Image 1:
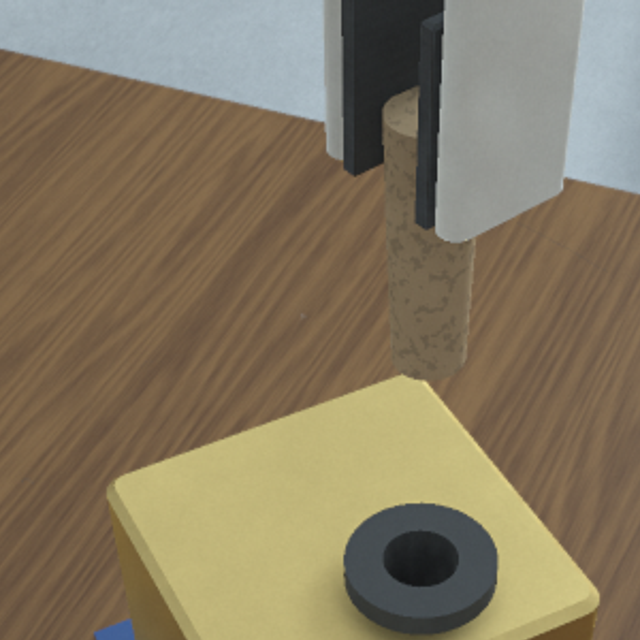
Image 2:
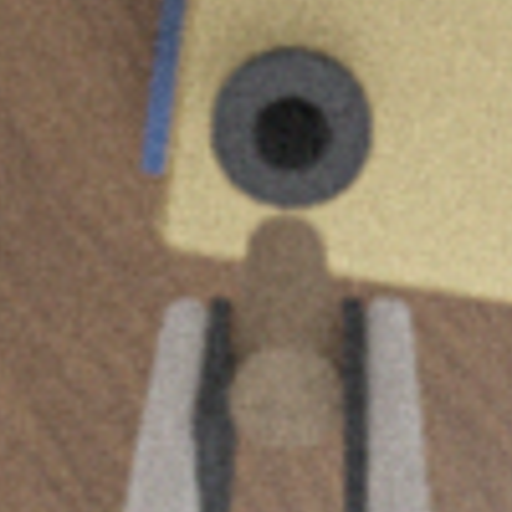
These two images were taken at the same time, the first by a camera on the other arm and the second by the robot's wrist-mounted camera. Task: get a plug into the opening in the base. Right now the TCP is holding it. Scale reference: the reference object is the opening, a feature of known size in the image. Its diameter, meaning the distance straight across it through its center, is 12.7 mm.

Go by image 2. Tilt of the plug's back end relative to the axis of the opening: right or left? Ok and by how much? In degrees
Right, 1.4°
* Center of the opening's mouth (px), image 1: (420,558)
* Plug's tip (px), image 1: (428,356)
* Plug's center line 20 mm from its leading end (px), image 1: (430,239)
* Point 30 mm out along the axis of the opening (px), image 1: (425,425)
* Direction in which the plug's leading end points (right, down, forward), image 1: [0.07, 0.65, 0.76]
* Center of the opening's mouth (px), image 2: (291,134)
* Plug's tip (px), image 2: (285,251)
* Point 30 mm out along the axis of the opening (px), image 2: (287,210)
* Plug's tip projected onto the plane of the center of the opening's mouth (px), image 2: (291,134)
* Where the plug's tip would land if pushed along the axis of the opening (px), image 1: (420,558)
